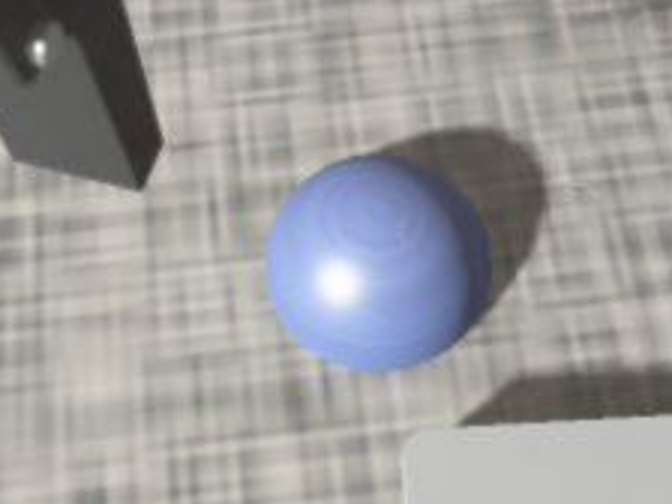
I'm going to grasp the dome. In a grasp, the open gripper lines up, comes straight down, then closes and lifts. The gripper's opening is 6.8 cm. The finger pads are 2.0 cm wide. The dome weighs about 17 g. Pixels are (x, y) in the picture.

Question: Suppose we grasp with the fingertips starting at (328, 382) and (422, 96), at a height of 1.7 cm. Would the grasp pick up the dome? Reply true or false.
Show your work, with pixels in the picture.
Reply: Way in: clear.
The fingers overlap it by 0.7 cm from their tips.
They meet a corner or a slope.
That's too steep for friction to hold.
Answer: false
